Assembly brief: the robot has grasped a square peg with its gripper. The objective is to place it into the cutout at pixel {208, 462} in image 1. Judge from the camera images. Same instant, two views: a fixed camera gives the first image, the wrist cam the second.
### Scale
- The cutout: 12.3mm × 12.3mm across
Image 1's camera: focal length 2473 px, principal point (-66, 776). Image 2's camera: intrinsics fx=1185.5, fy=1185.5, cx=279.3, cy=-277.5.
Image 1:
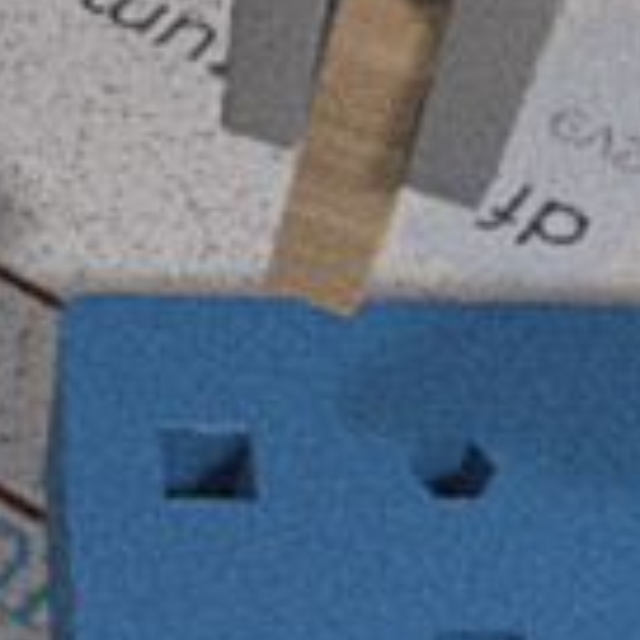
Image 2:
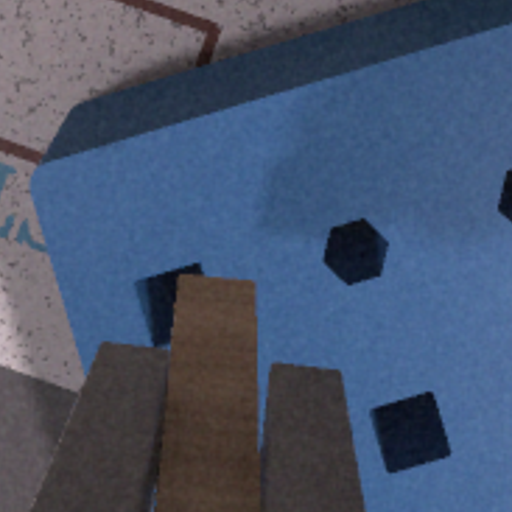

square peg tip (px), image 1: (322, 267)
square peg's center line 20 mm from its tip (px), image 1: (353, 162)
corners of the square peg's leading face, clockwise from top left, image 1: (294, 218), (380, 250), (351, 317), (263, 284)
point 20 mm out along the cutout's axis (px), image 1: (227, 363)
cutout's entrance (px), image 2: (176, 305)
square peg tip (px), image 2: (213, 314)
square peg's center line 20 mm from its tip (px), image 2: (209, 397)
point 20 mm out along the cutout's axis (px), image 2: (163, 365)
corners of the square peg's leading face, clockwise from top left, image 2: (178, 273), (255, 280), (247, 354), (170, 347)
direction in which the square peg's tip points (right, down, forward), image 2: [-0.03, -0.08, 1.00]
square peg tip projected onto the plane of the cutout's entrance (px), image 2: (223, 236)
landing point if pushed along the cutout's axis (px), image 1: (288, 411)

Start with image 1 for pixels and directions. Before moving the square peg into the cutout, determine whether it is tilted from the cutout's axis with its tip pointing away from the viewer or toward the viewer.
away

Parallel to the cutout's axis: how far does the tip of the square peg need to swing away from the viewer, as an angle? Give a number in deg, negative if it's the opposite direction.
-5

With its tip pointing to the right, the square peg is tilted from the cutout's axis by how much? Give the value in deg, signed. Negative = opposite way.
-2

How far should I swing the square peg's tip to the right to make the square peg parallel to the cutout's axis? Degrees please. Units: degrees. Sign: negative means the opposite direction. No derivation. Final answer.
2

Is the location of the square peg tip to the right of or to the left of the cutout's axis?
right

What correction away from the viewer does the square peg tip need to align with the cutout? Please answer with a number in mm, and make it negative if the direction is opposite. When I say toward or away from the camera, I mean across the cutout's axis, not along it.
-11.9

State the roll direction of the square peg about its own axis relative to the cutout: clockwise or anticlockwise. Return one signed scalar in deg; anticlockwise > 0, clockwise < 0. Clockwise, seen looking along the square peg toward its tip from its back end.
-23
